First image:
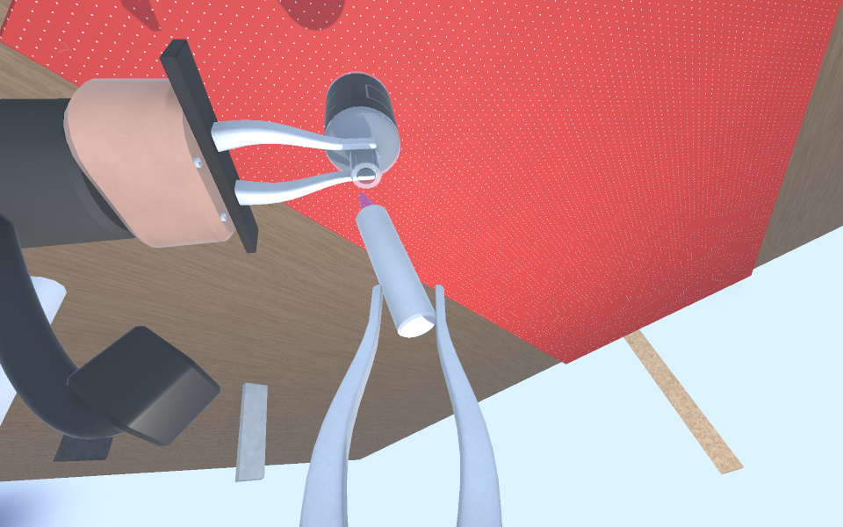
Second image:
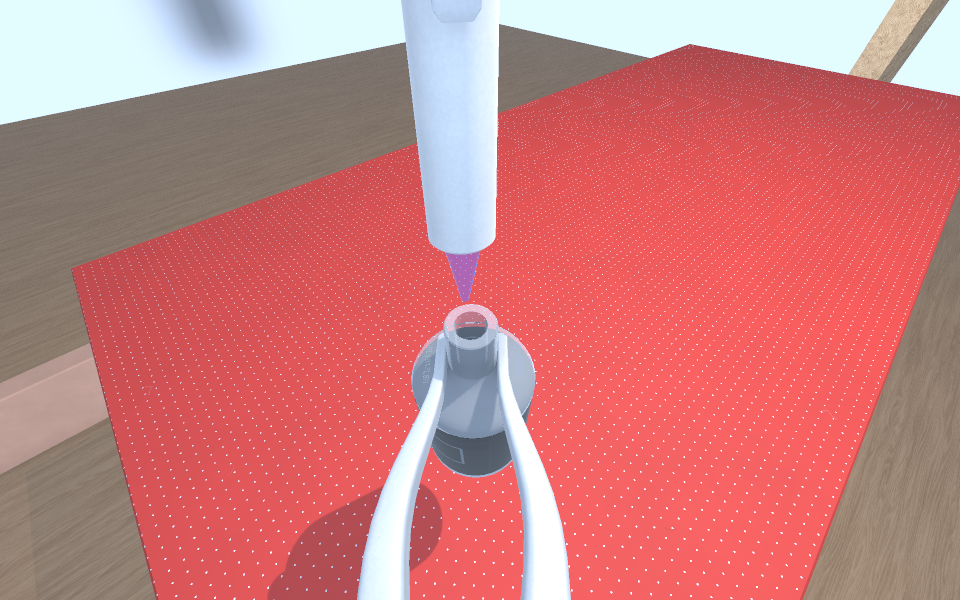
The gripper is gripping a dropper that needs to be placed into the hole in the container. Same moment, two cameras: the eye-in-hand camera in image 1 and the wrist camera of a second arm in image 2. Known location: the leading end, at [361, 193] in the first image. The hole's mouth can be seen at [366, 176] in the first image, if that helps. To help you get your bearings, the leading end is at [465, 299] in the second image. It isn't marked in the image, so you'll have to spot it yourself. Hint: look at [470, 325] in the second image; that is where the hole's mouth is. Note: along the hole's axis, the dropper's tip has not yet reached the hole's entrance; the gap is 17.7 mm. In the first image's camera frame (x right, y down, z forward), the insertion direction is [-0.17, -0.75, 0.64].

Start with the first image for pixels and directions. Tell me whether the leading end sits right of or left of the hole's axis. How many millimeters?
3.4 mm left
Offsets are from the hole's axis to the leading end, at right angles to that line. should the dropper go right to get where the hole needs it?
yes
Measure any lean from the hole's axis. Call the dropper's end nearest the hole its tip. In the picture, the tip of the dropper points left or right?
left
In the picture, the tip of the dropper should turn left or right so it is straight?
right
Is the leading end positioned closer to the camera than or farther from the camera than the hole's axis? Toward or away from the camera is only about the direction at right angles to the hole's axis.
closer
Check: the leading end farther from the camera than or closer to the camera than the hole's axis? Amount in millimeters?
1.0 mm closer
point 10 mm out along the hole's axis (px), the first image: [367, 186]
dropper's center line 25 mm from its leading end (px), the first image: [374, 223]
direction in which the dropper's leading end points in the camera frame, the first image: [-0.36, -0.72, 0.59]
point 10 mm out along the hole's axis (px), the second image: [469, 306]
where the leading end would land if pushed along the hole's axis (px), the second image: [467, 334]
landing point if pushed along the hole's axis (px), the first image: [360, 174]
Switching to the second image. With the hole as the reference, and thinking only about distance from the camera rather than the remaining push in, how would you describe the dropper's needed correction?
Further from the camera
